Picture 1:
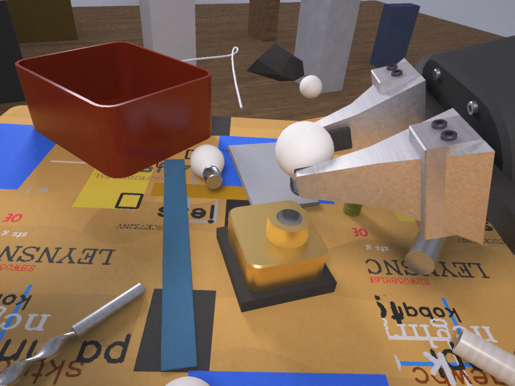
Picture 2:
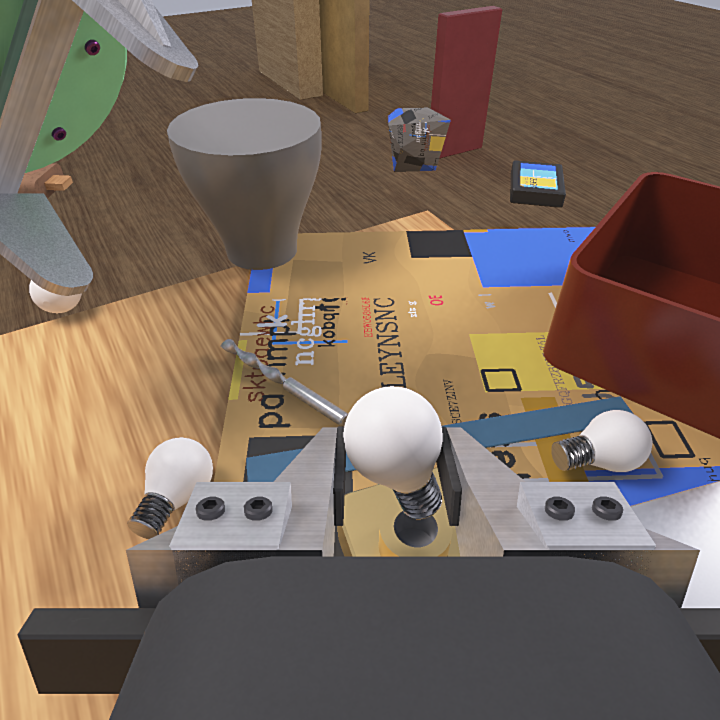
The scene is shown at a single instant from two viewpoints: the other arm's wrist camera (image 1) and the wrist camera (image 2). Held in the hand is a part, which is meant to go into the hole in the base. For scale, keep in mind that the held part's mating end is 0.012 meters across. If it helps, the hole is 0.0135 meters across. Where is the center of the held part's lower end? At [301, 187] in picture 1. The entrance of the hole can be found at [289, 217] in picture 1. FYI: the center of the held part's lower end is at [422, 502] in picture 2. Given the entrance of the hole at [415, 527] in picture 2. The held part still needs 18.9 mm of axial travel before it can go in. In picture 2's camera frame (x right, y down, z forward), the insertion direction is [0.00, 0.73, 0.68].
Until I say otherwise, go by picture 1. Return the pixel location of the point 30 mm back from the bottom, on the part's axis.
[304, 145]

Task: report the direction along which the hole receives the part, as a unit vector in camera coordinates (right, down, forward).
[-0.07, 0.81, 0.59]

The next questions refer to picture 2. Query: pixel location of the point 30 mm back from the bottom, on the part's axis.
[388, 426]

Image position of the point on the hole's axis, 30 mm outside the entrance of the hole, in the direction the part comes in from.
[423, 467]

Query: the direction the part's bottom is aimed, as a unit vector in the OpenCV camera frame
[0.34, 0.76, 0.55]

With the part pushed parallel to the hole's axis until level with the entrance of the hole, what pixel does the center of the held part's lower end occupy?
[417, 538]

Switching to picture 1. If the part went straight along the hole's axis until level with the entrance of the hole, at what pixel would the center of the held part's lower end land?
[296, 217]

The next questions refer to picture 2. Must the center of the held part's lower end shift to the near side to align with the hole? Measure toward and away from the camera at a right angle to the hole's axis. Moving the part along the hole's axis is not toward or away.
No

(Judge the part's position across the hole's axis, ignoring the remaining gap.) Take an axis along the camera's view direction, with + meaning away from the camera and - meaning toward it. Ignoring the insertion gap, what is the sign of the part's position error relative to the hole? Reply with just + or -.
-

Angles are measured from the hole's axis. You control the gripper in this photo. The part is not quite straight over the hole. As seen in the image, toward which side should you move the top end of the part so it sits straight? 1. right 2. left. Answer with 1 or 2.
1

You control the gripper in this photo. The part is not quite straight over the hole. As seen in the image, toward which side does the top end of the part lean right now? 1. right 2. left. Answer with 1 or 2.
2

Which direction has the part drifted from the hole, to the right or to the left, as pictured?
It has drifted to the right.

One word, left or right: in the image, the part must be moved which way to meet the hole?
left

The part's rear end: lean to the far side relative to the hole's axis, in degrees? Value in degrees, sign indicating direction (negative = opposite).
3

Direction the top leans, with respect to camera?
Away from the camera.

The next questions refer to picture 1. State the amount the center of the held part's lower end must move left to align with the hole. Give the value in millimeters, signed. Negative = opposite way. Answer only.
3.6

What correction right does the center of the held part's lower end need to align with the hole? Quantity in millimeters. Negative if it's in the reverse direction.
-3.6

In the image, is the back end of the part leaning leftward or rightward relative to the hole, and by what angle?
Leftward, 4°
